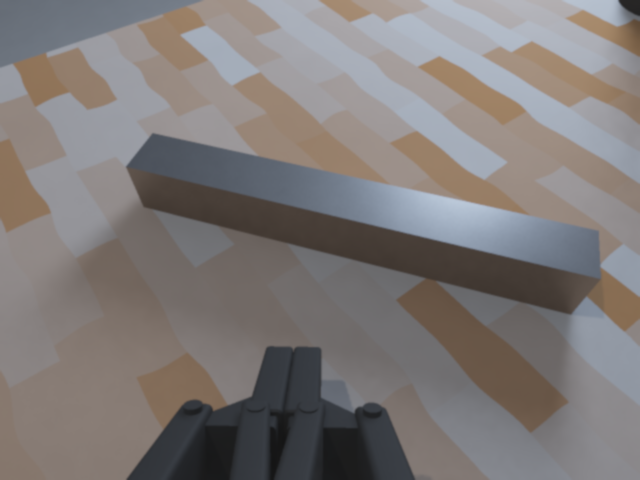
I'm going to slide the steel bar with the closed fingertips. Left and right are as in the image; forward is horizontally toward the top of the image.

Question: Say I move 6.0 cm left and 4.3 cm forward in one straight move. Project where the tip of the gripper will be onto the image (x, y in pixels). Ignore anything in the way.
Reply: [137, 261]

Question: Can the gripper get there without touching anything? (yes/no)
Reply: yes
